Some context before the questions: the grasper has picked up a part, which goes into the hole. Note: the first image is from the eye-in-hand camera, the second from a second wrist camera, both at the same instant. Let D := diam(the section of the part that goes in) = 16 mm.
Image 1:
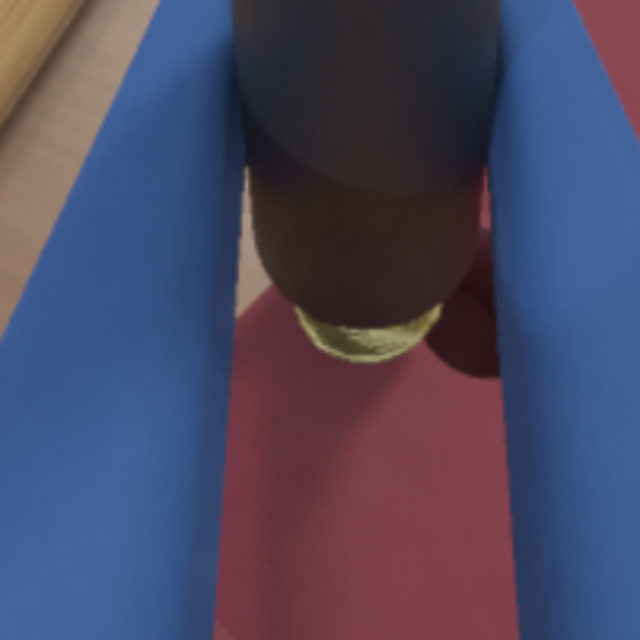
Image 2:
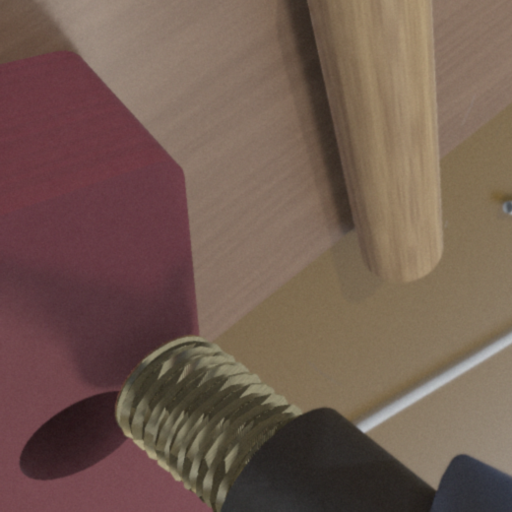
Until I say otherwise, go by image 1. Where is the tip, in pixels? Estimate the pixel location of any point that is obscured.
x=366, y=289
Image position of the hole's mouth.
x=486, y=302
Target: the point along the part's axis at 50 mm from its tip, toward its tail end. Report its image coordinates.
x=366, y=103
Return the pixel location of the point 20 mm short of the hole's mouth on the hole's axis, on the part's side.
x=543, y=250
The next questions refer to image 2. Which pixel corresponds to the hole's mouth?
x=84, y=435
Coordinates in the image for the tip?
x=165, y=383
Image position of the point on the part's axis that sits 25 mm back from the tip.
x=296, y=490
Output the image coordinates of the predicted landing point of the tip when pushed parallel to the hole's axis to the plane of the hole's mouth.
x=147, y=358
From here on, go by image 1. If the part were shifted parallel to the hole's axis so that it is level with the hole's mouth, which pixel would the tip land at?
x=356, y=301
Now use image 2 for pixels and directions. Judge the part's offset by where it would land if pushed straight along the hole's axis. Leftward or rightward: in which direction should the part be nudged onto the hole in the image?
Leftward
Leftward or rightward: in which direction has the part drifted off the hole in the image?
Rightward
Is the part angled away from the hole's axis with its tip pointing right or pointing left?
Left
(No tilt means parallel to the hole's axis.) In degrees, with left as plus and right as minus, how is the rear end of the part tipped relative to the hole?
-10.4°
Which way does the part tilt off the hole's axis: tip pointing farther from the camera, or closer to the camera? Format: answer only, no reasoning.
Farther
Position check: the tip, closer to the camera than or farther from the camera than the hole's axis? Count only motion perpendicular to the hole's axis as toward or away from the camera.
Closer
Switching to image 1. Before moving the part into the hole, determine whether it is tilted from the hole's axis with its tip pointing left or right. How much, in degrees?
Right, 11.9°
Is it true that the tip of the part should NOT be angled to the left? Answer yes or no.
no
